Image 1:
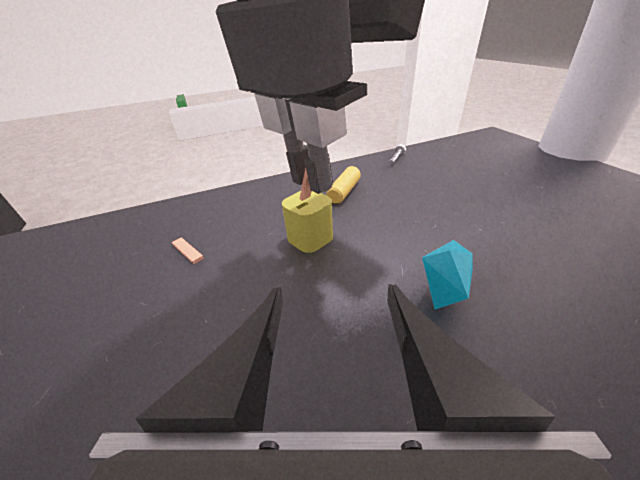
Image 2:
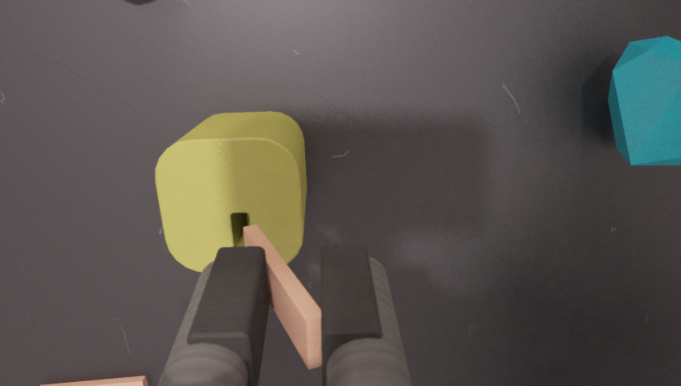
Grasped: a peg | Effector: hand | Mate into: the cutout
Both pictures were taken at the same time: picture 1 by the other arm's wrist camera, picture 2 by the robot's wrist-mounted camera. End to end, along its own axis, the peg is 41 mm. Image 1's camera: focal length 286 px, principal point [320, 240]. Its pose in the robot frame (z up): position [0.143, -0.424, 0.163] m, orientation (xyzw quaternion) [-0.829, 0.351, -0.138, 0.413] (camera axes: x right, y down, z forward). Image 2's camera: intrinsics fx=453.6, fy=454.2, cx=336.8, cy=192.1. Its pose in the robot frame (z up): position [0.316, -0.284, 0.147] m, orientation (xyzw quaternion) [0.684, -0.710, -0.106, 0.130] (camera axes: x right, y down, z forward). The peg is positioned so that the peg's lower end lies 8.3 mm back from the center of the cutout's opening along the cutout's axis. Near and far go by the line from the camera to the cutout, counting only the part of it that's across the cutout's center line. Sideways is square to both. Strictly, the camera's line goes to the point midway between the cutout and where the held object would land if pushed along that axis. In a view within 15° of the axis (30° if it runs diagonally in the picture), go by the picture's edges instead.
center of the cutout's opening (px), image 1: [302, 205]
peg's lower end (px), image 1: [304, 197]
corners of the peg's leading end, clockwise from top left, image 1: [298, 198], [308, 194], [310, 196], [301, 201]
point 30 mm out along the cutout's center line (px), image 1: [298, 171]
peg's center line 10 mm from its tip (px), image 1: [306, 188]
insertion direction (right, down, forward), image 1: [0.06, 0.78, 0.62]
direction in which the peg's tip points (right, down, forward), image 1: [-0.20, 0.55, 0.81]
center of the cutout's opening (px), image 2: [241, 232]
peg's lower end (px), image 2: [251, 244]
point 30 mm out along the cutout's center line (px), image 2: [216, 296]
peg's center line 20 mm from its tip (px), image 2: [277, 283]
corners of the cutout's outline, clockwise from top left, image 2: [229, 213], [248, 212], [252, 251], [234, 252]
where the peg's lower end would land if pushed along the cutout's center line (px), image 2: [256, 229]
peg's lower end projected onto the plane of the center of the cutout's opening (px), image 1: [305, 206]
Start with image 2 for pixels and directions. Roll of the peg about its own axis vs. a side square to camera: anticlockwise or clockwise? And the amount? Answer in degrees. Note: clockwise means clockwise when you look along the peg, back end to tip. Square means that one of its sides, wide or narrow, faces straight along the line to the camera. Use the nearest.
26 degrees clockwise
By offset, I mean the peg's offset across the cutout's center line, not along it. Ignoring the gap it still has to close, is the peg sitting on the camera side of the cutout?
Yes
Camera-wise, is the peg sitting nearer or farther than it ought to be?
nearer
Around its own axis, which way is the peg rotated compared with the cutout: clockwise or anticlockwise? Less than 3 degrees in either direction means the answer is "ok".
ok
